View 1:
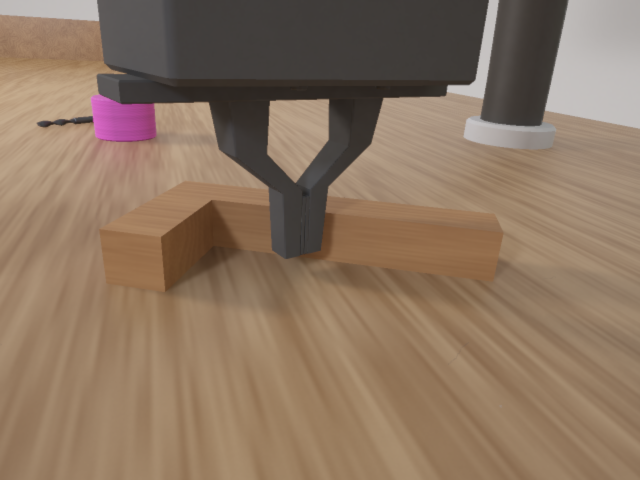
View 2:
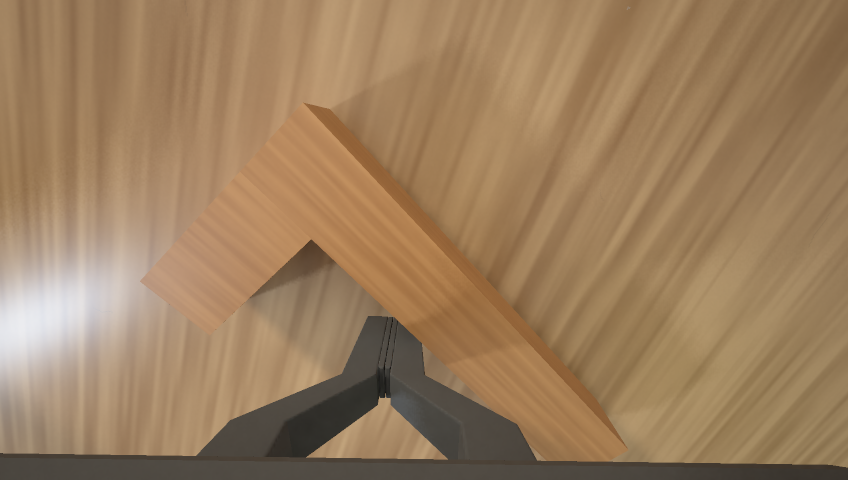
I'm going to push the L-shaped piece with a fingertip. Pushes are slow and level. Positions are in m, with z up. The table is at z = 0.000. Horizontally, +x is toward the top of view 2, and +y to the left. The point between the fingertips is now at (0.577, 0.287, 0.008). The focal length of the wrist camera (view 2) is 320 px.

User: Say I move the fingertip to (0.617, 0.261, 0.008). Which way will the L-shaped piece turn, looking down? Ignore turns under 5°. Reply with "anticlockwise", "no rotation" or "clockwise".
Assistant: anticlockwise

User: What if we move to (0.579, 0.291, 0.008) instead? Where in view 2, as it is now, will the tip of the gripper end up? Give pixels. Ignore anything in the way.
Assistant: (381, 325)

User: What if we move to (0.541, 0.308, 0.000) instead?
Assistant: (343, 396)

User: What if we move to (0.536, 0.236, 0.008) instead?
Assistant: (533, 423)
